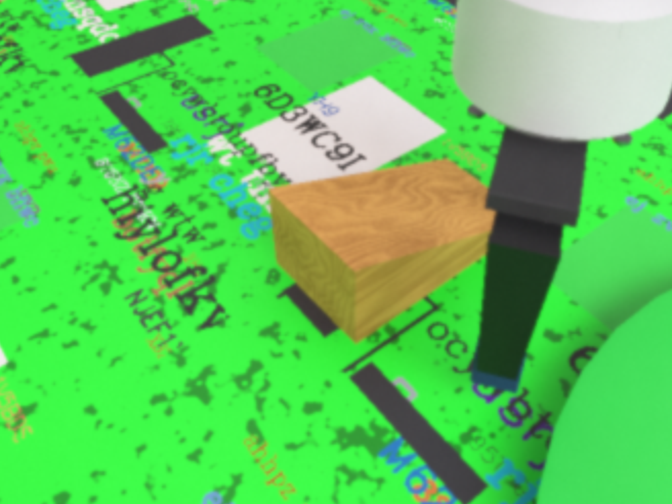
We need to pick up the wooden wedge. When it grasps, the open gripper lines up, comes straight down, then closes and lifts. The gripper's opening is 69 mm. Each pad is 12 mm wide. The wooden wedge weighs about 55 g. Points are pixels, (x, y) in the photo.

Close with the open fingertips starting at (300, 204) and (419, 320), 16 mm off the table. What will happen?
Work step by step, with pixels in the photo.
Way in: clear.
The fingers overlap it by 19 mm from their tips.
Width at the pads: 48 mm
Once gripped, the pads press on it head-on.
Weight: about 55 g
Center of mass: (382, 235), 17 mm horizontally from the middle of where it's gripped
The pads can hold that.
Answer: It's held firmly, and lifts cleanly.
